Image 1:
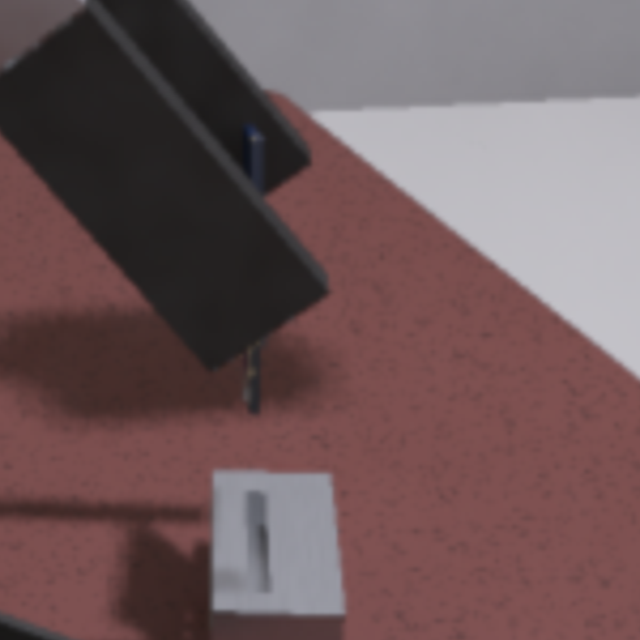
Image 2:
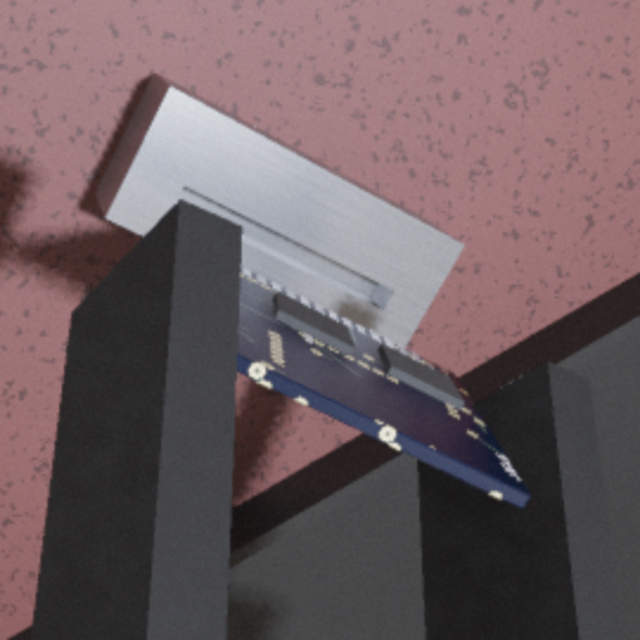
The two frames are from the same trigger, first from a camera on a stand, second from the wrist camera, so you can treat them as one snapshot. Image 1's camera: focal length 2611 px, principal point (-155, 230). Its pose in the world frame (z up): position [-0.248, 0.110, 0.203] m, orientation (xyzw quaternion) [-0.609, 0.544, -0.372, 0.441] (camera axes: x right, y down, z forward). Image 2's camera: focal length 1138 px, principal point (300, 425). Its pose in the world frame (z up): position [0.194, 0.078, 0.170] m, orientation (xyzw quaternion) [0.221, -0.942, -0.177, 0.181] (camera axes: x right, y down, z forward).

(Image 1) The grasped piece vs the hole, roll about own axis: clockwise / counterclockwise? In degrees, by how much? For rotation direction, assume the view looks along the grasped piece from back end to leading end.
counterclockwise, 1 deg

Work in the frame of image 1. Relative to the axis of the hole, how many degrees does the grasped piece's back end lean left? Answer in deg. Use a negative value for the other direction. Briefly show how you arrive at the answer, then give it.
Leading end at (250, 398)
30 mm back along its center line: (252, 207)
If it were straight, that would be at (254, 217)
The difference has a component of 3.2 px left
At about 6.54 px/mm, that's 3.2 / 6.54 = 0.5 mm
Its back end leans asin(0.5 / 30) = 1° that way, so its leading end points right
So: +1

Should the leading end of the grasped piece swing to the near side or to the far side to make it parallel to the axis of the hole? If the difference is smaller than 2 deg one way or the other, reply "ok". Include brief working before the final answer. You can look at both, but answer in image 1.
If it were straight, the grasped piece would be seen about 67° from end-on
It's seen about 81° from end-on
Its back end leans 81 - 67 = 14° to the far side, so its leading end points to the near side
So: far side

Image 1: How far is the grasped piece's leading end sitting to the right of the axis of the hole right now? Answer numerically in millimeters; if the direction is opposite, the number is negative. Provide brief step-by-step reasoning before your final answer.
Leading end at (250, 398), hole at (257, 539)
Gap along the axis ≈ 24.8 mm
Pushed straight in, it lands at (246, 540)
Its miss has a component of 11.4 px left
Scale that way ≈ 6.31 px/mm
Offset = 11.4 / 6.31 = 1.8 mm
So: -1.8
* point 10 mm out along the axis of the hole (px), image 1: (259, 483)
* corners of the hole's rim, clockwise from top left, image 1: (245, 491), (266, 491), (270, 592), (248, 591)
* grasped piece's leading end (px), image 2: (334, 319)
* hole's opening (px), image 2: (288, 250)
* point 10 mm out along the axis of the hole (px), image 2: (307, 271)
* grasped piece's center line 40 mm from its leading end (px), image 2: (366, 420)
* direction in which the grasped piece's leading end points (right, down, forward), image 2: [-0.05, -0.32, 0.94]
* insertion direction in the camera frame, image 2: [-0.26, -0.41, 0.87]
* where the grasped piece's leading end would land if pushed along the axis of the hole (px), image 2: (285, 263)
